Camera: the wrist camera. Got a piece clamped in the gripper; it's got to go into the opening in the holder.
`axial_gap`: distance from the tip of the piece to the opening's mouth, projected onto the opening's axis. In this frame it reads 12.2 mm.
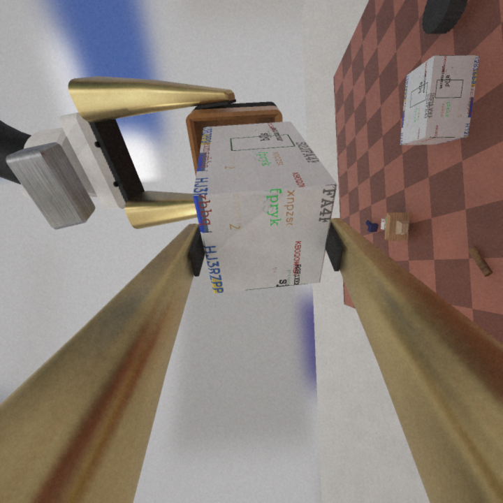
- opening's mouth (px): (237, 161)
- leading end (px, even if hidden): (249, 165)
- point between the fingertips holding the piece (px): (264, 230)
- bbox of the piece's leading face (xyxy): [205, 122, 288, 202]
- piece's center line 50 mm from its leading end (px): (258, 206)
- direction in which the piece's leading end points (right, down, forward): [-0.11, -0.64, 0.76]
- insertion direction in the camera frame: [-0.05, -0.59, 0.81]
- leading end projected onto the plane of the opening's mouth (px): (249, 159)
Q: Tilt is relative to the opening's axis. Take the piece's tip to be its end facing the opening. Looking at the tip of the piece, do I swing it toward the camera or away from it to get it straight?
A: Away
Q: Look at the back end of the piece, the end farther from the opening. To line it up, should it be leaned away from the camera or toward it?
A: Toward it
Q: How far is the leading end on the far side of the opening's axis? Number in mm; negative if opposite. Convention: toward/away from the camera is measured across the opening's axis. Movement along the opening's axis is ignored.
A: -1
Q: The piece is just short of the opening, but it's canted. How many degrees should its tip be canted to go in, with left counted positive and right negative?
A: -4°
